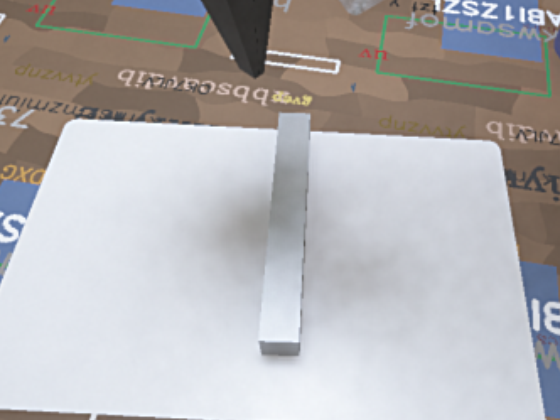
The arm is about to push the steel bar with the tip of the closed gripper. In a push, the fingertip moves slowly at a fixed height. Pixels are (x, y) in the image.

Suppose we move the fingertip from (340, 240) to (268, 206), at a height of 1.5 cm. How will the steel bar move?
It slides along with almost no turn.
